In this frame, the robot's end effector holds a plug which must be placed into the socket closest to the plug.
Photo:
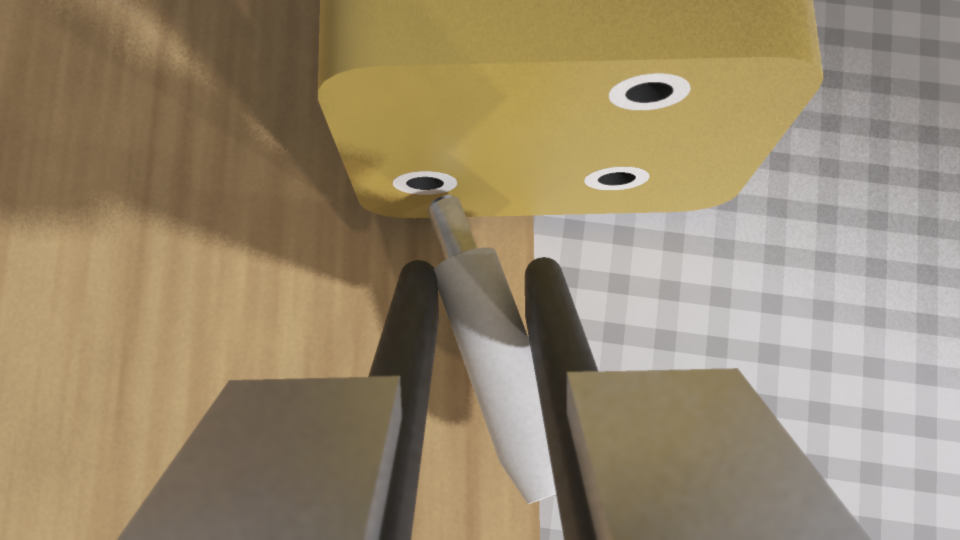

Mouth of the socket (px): x=425, y=183
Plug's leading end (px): x=441, y=200
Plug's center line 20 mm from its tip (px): x=483, y=314
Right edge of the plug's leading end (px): x=453, y=197
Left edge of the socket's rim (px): x=405, y=183
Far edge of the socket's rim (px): x=425, y=189
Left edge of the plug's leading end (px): x=430, y=204
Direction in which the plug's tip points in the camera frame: [-0.33, -0.90, 0.26]
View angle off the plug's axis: 70 deg
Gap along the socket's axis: 2.0 mm
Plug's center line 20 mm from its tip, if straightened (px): x=443, y=321

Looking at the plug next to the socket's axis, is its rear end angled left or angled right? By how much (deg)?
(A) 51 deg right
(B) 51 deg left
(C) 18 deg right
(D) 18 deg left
C

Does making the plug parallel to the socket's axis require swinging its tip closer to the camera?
Yes

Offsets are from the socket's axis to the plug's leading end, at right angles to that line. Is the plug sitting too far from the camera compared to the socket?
Yes

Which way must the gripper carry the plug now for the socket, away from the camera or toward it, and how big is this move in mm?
Toward the camera, 2.6 mm.
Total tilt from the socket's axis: 18 deg
